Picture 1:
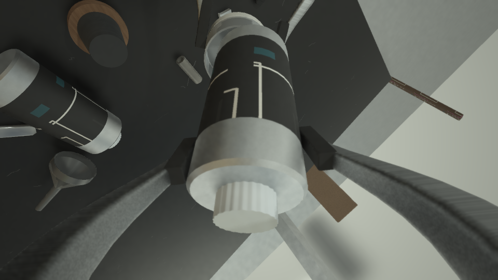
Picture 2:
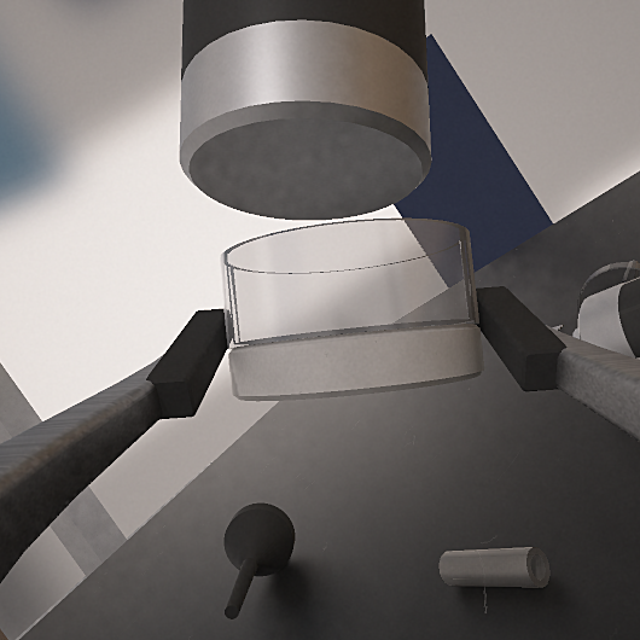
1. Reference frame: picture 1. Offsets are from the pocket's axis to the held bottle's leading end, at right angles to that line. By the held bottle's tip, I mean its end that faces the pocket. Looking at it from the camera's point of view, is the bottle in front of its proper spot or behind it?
front

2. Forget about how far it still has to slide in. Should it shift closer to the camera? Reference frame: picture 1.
No

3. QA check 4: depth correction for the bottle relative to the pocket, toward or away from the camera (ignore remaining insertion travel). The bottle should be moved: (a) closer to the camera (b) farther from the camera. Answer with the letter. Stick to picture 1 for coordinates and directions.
b

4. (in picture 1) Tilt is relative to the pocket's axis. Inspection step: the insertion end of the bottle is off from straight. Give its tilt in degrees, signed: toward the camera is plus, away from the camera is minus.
4°

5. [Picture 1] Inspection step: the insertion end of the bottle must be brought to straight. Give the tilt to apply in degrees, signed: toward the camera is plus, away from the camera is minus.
-4°

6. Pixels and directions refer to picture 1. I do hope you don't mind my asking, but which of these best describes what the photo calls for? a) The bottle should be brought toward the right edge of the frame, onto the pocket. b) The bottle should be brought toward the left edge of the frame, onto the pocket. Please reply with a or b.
b

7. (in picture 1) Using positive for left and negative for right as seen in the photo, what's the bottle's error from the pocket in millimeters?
-11 mm

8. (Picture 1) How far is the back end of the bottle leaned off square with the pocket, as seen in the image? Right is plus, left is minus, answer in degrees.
-6°

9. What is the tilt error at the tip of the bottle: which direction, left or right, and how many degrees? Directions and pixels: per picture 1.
Right, 6°
